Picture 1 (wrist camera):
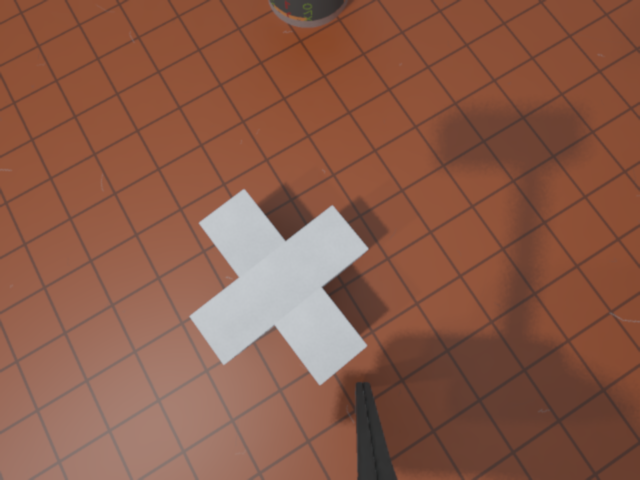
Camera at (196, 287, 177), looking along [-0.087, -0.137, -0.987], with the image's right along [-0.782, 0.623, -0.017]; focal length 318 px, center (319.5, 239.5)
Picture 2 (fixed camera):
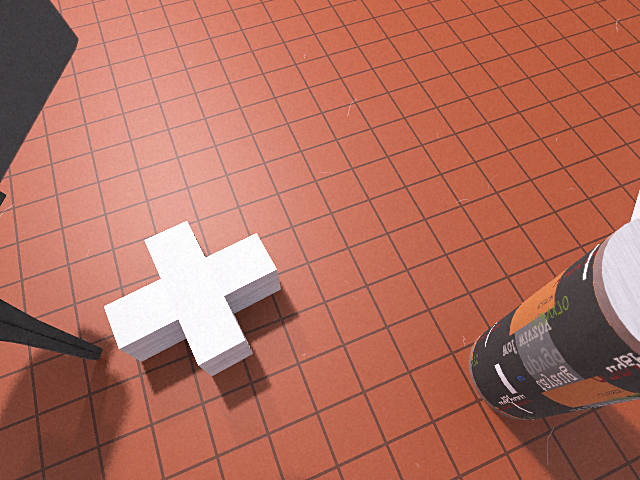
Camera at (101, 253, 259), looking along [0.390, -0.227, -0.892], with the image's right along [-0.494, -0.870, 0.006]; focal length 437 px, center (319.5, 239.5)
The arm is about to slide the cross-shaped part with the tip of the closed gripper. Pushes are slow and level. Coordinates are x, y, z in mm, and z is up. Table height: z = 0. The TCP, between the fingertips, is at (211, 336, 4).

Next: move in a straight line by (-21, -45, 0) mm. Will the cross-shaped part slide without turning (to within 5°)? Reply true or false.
false
